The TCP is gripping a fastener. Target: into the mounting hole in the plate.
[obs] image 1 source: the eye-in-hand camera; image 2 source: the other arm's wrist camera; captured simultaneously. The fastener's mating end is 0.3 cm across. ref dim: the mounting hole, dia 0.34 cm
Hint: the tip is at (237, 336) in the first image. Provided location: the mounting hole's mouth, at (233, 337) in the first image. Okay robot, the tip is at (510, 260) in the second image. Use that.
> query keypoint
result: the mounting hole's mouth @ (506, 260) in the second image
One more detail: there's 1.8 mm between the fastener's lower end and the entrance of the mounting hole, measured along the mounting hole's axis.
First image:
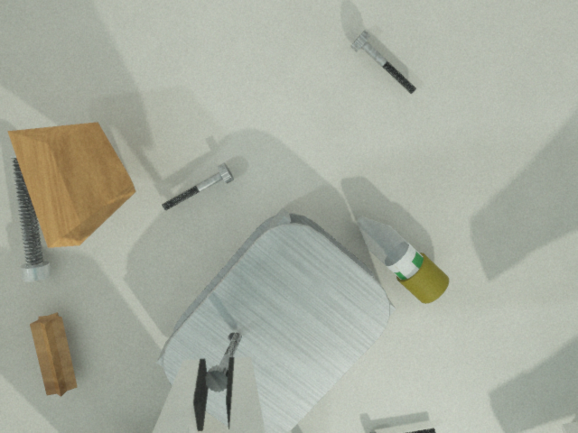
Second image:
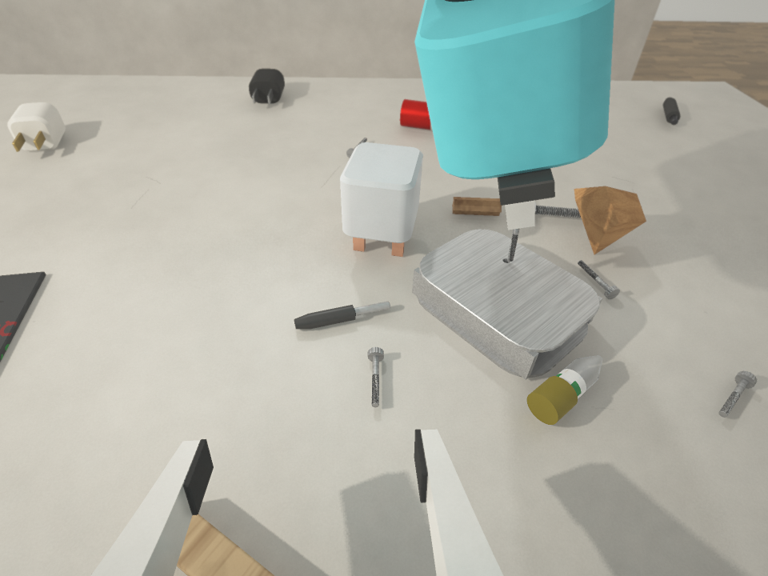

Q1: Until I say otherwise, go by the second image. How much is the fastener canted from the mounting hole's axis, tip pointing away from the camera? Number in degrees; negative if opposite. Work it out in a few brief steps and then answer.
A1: If it were straight, the fastener would be seen about 53° from end-on
It's seen about 62° from end-on
Its rear end leans 62 - 53 = 9° away from the camera, so its tip points towards the camera
So: -9
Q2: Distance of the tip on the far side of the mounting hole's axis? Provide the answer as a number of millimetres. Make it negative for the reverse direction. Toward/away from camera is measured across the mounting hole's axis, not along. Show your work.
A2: The second image: tip at (510, 260), mounting hole at (506, 260)
The first image: tip at (237, 336), mounting hole at (233, 337)
Let g be the gap along the axis, d the offset away from the second image's camera, and s the offset to the right in the second image
s ≈ 1.7 mm
In the second image it looks 0.5 mm out along the axis: 0.79 g + 0.61 d = 0.5
In the first image it looks 1.6 mm across the axis (right is positive): -1.0 d + 0.05 s = 1.6
Solving: g = 1.8 mm, d = -1.5 mm
So: -1.5
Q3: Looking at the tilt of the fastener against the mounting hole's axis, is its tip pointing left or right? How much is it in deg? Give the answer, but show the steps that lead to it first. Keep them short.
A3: Tip at (510, 260)
10 mm back along its center line: (513, 241)
If it were straight, that would be at (514, 243)
The difference has a component of 1.3 px left
At about 2.17 px/mm, that's 1.3 / 2.17 = 0.6 mm
Its rear end leans asin(0.6 / 10) = 3° that way, so its tip points right
So: 3° right
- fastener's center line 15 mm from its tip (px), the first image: (227, 358)
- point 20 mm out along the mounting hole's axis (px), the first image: (228, 367)
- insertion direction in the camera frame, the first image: [-0.05, -0.21, 0.98]
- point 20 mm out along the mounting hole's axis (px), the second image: (515, 227)
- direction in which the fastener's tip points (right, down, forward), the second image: [-0.02, 0.84, 0.54]
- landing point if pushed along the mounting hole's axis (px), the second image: (509, 263)
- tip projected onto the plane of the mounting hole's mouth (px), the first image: (238, 333)
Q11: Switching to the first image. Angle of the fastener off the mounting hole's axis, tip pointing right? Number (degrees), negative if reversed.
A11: 10
